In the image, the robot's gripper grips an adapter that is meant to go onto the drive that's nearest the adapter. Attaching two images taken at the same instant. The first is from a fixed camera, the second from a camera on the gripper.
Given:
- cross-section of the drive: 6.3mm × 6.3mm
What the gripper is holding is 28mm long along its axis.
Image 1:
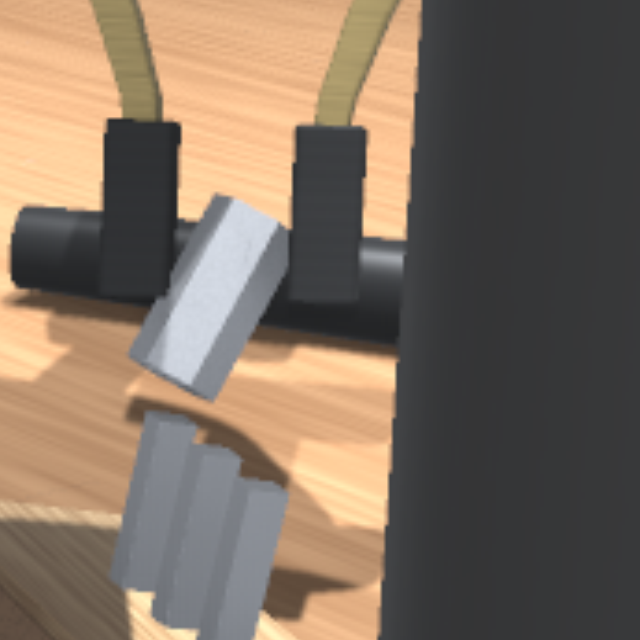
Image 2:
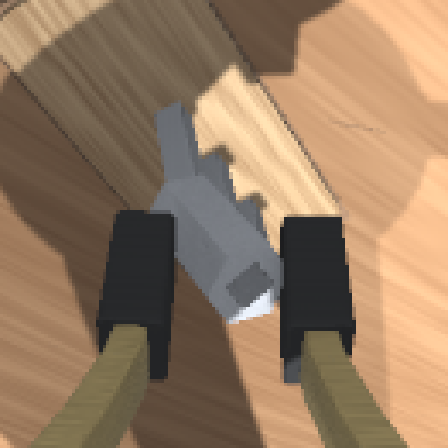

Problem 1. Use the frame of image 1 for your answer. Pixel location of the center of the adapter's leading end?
[169, 379]
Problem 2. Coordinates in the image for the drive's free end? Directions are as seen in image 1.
[171, 418]
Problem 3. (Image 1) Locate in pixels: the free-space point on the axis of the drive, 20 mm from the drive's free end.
[201, 288]
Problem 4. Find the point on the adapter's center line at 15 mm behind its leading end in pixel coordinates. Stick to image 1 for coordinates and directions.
[217, 291]
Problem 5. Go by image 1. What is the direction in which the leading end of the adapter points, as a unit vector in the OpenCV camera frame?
[-0.48, 0.87, 0.12]
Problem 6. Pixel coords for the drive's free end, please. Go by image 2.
[191, 206]
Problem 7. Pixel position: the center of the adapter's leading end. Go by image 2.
[184, 208]
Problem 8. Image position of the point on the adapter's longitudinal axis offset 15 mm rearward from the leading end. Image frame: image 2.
[217, 248]
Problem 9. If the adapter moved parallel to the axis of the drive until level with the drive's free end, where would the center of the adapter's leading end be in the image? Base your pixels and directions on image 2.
[180, 190]
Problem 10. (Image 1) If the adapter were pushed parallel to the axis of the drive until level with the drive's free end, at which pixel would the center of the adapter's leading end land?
[162, 409]
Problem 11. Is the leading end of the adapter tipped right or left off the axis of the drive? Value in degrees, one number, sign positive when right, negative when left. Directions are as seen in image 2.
-16.9
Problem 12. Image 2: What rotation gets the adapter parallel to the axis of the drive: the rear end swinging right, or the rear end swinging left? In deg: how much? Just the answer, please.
16.9 deg left
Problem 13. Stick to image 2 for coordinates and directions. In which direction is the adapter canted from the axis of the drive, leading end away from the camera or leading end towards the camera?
Away
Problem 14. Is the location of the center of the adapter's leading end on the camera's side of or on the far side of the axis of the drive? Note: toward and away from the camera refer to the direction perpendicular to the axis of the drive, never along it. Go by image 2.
Camera's side
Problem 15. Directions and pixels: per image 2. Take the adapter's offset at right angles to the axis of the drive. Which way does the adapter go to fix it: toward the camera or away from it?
Away from the camera, 4.7 mm.
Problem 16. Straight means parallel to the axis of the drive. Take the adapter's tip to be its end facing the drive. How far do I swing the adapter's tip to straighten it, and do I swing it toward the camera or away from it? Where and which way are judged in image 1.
14.7°, away from the camera
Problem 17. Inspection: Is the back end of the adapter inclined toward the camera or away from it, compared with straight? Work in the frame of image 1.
The back end is inclined 14.7° away from the camera.
